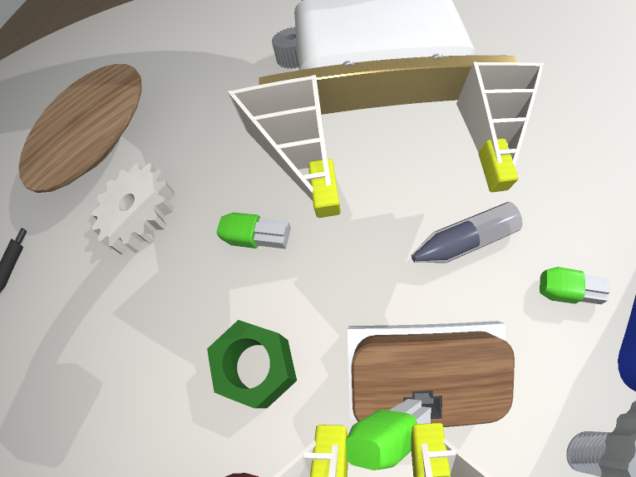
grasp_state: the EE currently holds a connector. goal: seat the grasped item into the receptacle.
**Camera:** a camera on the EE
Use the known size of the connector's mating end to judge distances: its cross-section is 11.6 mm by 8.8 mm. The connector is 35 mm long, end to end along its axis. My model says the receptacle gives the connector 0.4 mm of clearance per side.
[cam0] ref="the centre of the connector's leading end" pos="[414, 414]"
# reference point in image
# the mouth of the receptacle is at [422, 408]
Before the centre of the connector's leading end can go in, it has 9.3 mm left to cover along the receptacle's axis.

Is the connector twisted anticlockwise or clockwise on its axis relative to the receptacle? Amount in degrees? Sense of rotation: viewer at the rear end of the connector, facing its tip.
0 deg
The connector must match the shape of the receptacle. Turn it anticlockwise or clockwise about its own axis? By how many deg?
0 deg
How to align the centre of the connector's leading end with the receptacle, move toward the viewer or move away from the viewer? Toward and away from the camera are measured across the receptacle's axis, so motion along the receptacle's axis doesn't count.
Away
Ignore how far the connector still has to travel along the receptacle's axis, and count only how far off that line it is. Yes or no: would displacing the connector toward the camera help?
No
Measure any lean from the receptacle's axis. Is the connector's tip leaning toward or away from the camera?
It's leaning away from the camera.
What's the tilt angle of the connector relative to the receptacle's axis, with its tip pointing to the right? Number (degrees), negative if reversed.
27
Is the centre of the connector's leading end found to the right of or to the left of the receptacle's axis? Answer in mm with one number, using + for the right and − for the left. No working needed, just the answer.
-3
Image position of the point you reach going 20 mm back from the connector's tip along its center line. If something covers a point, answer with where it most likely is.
[388, 434]
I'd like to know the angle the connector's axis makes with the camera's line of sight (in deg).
30
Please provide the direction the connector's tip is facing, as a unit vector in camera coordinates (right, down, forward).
[0.46, 0.10, 0.88]
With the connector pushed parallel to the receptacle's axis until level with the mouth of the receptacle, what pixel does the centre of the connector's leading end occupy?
[412, 405]
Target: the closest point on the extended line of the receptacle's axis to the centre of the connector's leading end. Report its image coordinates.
[426, 417]
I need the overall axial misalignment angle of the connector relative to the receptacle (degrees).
28
